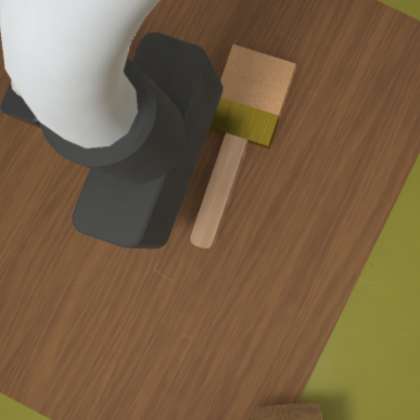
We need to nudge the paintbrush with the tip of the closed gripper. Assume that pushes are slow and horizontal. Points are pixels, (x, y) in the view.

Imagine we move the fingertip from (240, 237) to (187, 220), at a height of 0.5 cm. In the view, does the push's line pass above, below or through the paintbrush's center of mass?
Below it

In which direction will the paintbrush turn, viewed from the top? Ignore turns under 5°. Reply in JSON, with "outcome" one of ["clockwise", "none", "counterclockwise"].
{"outcome": "clockwise"}
